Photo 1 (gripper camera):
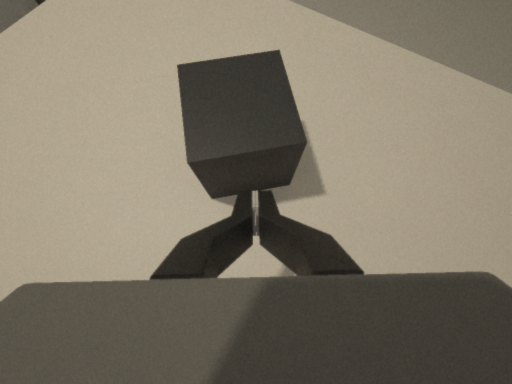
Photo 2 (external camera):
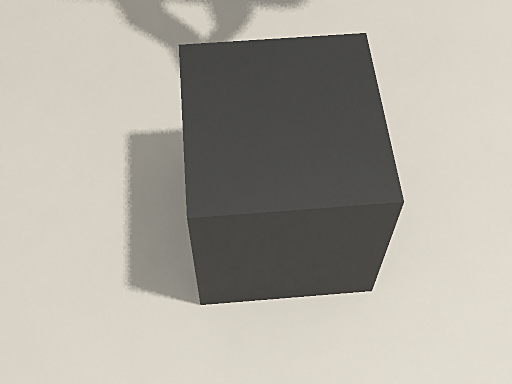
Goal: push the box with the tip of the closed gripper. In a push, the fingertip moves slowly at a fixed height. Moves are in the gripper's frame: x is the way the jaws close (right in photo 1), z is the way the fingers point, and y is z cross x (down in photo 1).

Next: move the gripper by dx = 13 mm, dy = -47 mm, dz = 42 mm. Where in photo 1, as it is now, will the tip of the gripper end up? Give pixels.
(271, 119)

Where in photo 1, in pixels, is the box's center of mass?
(241, 133)

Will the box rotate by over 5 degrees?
Yes

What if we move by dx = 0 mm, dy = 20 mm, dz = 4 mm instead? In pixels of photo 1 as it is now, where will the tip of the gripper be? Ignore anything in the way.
(256, 227)

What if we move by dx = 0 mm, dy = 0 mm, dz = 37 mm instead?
(254, 183)
